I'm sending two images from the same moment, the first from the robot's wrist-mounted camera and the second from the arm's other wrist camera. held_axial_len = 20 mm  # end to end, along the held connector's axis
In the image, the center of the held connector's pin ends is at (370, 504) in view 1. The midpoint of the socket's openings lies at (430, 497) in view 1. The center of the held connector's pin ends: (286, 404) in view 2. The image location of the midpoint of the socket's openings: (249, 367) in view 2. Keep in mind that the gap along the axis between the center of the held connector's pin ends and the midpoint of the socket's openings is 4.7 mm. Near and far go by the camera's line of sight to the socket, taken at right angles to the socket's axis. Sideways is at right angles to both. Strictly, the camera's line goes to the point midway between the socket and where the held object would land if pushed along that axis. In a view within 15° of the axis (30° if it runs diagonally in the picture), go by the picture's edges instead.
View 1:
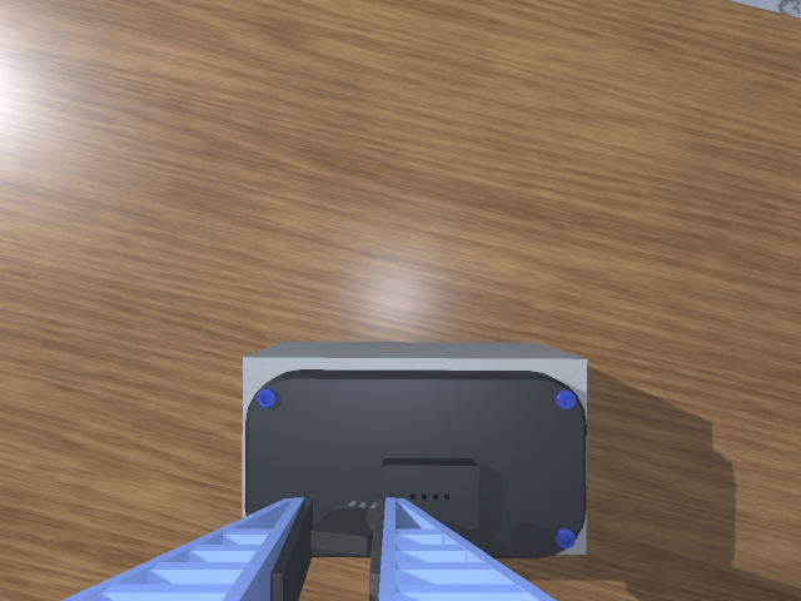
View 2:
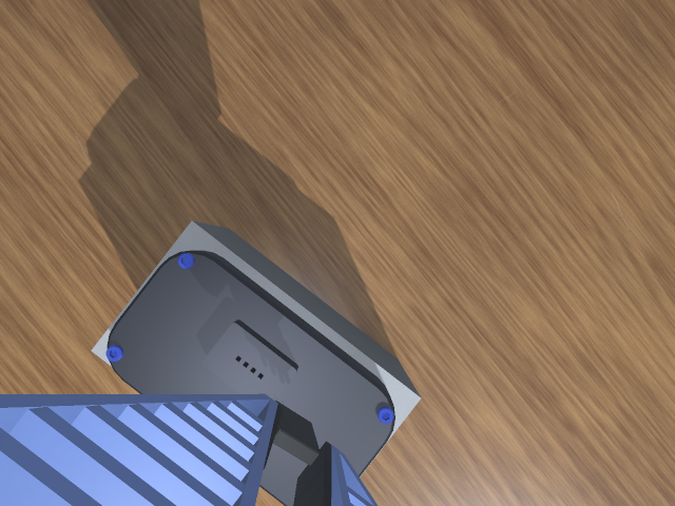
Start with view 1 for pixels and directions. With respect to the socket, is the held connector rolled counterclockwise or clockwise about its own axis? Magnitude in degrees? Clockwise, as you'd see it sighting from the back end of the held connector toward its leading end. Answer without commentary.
0.3 deg counterclockwise
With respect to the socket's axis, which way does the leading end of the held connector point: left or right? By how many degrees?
14.4 deg right
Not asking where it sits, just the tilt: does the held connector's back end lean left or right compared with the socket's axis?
left
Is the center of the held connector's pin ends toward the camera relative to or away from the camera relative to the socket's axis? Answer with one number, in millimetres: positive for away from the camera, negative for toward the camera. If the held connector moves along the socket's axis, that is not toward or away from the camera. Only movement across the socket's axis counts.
-0.6
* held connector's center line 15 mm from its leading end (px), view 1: (347, 532)
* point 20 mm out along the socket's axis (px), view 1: (437, 535)
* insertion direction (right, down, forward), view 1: [0.00, 0.00, 1.00]
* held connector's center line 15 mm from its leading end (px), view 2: (293, 435)
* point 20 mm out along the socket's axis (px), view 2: (233, 390)
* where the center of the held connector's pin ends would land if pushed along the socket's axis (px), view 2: (288, 398)
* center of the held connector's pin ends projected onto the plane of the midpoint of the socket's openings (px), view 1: (371, 496)
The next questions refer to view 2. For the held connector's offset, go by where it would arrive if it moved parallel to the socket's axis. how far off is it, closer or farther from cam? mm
farther, 3.0 mm
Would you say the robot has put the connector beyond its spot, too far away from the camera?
Yes
